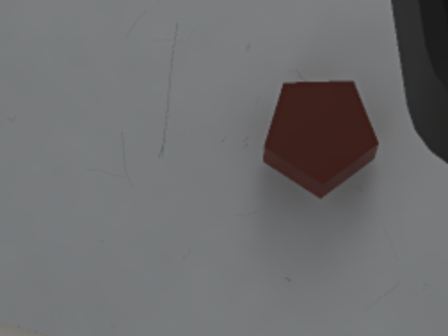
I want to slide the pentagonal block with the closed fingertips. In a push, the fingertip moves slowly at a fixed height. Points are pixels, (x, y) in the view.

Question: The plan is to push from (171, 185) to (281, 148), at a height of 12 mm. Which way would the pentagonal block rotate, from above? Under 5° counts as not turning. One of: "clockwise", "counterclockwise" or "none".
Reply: none
